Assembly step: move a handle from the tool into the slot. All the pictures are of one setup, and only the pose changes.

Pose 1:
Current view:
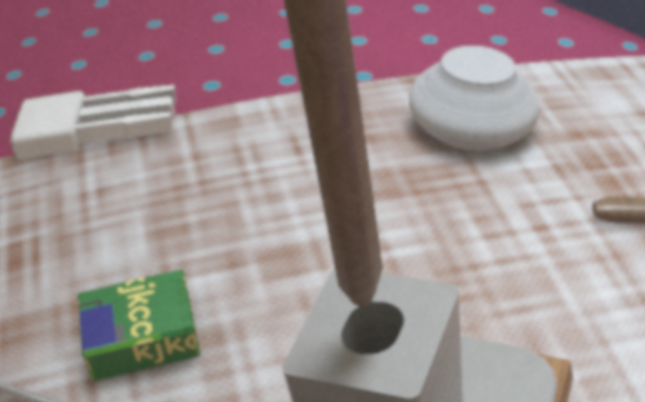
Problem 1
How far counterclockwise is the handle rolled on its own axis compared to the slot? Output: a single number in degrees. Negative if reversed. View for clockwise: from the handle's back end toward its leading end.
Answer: 0
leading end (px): (363, 294)
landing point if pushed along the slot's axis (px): (369, 334)

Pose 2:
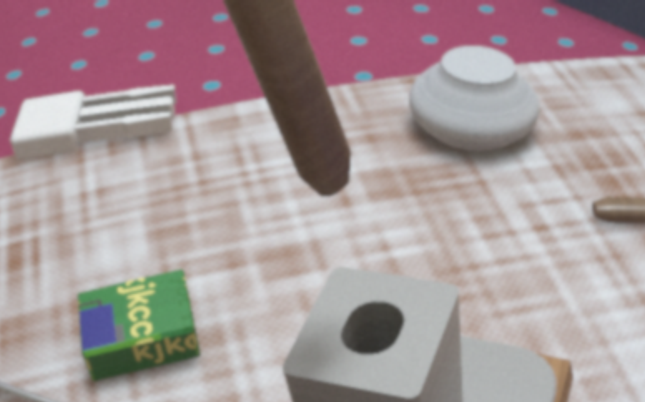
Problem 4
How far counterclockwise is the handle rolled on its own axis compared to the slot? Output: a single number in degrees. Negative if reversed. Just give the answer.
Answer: -24
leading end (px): (334, 186)
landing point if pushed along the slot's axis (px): (355, 313)

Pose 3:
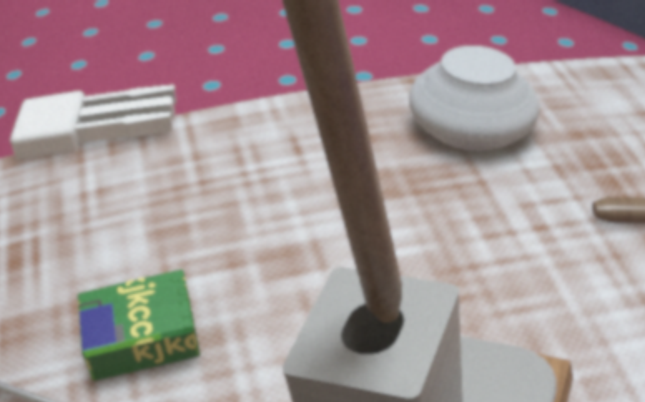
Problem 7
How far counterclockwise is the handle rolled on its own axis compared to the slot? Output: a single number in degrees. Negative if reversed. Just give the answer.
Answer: +17
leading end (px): (388, 310)
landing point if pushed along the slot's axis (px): (388, 311)

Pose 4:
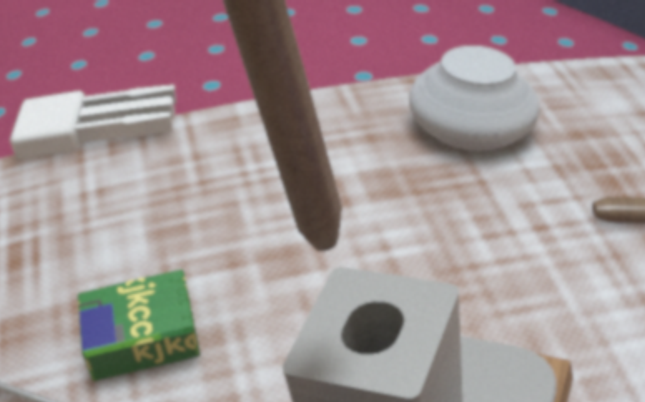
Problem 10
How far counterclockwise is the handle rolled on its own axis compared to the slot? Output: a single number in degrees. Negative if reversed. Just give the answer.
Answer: +10
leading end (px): (326, 239)
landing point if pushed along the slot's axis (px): (345, 337)

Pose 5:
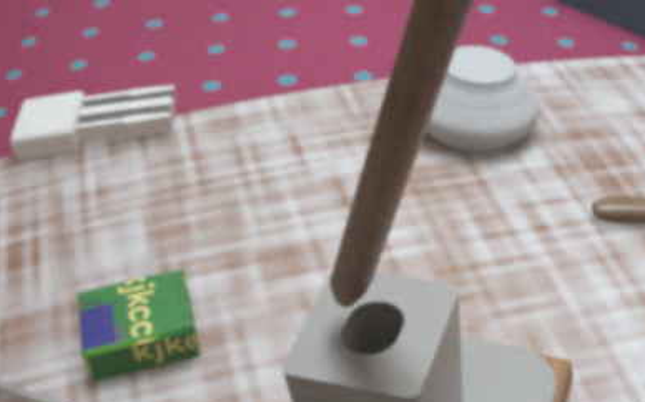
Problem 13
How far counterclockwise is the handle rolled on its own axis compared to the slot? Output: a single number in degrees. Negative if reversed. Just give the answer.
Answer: -2
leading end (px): (346, 294)
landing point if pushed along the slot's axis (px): (351, 321)

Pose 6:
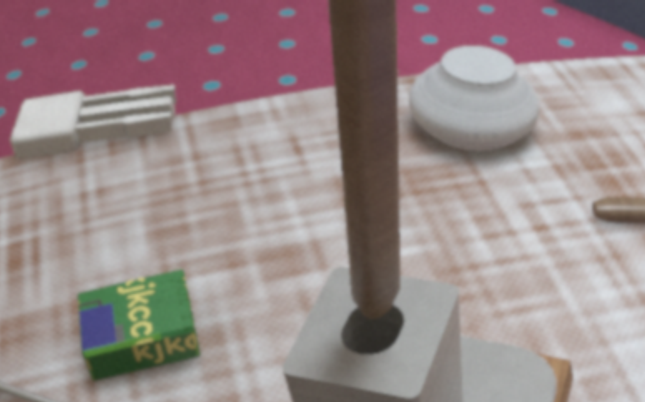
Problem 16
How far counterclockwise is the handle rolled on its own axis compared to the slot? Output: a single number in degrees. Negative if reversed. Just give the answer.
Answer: -28
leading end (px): (376, 307)
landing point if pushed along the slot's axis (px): (377, 313)
